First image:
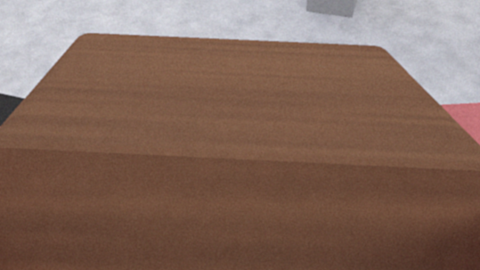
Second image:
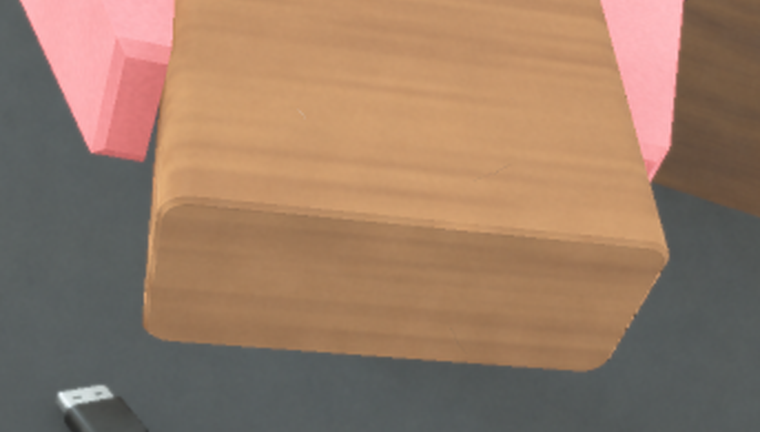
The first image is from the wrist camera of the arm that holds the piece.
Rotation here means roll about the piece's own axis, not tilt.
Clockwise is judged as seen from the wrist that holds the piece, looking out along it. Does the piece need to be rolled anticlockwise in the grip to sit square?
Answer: Yes

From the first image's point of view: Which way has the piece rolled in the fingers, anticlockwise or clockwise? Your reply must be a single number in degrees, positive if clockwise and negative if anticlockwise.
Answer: +6

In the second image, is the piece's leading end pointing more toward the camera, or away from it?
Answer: Toward

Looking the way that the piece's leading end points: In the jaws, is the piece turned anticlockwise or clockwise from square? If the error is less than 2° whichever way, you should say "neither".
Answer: Clockwise

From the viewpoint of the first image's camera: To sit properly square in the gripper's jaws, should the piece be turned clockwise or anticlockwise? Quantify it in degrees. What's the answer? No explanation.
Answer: Anticlockwise, 6°
